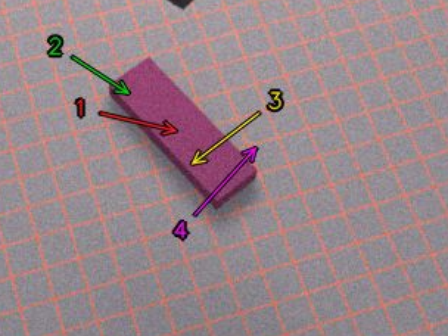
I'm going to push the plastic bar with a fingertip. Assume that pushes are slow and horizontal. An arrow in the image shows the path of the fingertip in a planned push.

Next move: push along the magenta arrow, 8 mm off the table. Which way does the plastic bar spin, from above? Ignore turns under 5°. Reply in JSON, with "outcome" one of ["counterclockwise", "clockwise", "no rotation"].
{"outcome": "counterclockwise"}
